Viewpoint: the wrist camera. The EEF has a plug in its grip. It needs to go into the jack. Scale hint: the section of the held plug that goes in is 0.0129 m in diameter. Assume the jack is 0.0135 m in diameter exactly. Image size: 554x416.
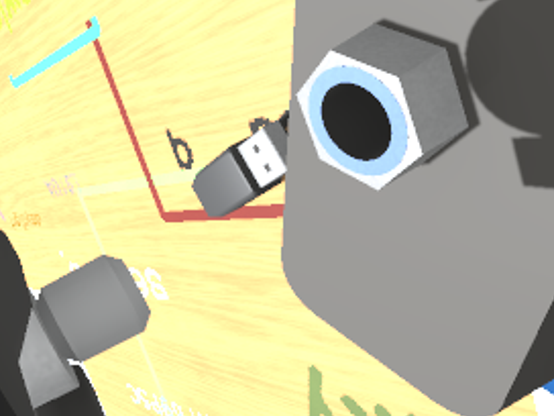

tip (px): [136, 286]
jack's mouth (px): [354, 122]
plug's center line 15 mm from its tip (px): [43, 334]
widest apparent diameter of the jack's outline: 85 px
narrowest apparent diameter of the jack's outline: 62 px
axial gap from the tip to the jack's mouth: 46.1 mm
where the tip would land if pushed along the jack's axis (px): [406, 121]
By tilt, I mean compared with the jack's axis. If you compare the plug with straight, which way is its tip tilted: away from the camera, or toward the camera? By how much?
Toward the camera, 16 degrees
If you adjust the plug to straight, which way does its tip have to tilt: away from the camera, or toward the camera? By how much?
Away from the camera, 16 degrees
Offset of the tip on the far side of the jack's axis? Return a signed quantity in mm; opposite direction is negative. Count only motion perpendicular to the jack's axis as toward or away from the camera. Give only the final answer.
-8.7
